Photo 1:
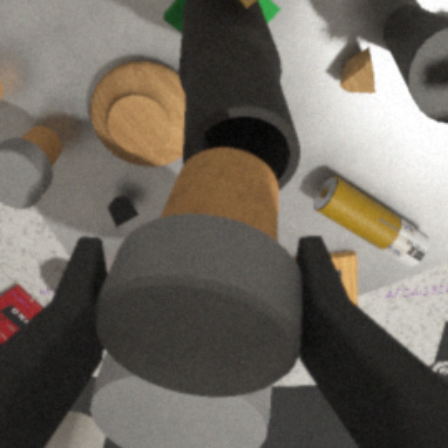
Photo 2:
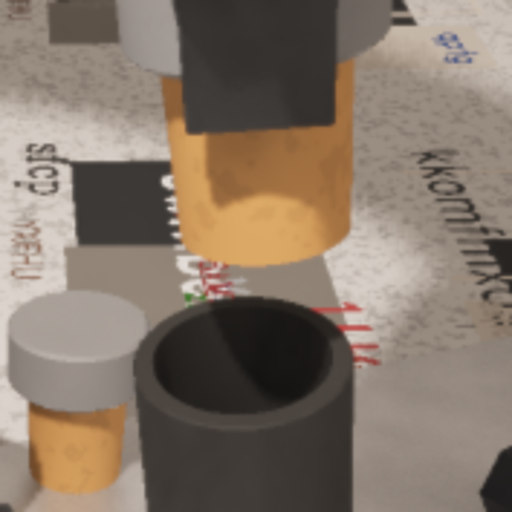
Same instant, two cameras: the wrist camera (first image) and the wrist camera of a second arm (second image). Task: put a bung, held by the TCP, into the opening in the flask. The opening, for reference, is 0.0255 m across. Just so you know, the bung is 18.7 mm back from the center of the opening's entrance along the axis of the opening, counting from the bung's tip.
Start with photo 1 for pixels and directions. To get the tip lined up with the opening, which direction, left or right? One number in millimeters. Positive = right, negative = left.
+4.3

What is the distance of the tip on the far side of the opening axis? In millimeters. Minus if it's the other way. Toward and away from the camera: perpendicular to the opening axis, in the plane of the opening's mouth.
-4.4

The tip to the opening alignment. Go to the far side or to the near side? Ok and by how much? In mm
Far side, 4.4 mm

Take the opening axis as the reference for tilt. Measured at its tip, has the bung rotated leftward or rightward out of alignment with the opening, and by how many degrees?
Rightward, 10°

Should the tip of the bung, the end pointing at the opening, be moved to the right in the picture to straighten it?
No
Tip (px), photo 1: (227, 190)
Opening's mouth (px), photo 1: (242, 158)
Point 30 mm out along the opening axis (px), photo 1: (251, 236)
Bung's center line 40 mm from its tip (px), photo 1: (195, 334)
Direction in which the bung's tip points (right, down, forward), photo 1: [0.17, -0.47, 0.87]
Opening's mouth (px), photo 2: (241, 358)
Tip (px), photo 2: (265, 230)
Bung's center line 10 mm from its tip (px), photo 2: (261, 163)
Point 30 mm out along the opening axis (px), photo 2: (233, 181)
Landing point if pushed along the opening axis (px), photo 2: (268, 336)
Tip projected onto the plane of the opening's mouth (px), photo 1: (223, 146)

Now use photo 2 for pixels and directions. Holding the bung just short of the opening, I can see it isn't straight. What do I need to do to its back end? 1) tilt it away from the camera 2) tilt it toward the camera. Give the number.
2

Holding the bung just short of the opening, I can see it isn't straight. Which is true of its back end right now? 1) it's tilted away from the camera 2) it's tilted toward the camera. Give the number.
1
